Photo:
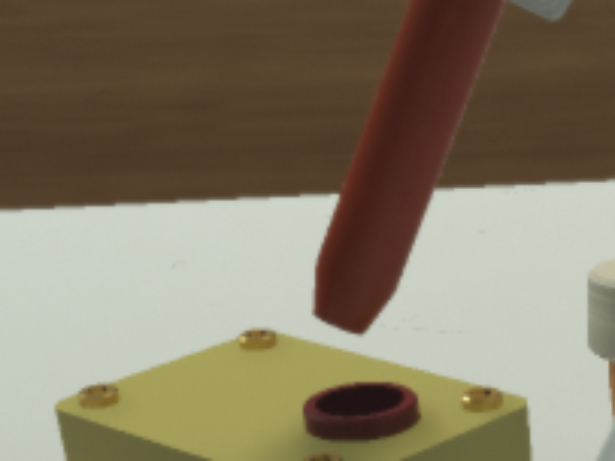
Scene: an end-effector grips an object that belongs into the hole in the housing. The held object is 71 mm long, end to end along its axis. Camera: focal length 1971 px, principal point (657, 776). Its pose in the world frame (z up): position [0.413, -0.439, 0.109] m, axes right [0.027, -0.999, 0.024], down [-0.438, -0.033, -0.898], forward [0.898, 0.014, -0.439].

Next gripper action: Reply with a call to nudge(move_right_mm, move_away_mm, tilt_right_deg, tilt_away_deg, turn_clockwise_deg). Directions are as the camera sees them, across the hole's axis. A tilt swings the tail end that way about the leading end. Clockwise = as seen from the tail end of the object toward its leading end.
nudge(1.5, -0.7, -27, -5, 0)

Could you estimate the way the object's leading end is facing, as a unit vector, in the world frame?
[-0.10, 0.37, -0.92]

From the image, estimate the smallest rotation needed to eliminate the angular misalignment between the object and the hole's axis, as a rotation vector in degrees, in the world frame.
[-26, -11, -1]

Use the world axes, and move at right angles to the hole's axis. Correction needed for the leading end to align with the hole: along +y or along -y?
-y
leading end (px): (338, 323)
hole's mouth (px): (360, 400)
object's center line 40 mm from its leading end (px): (447, 30)
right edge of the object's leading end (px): (364, 333)
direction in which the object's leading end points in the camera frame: [-0.40, 0.86, 0.32]

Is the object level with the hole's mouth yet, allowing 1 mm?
no
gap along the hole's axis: 10.7 mm
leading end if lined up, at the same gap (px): (350, 323)
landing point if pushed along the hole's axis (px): (348, 399)
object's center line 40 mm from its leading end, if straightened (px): (297, 7)
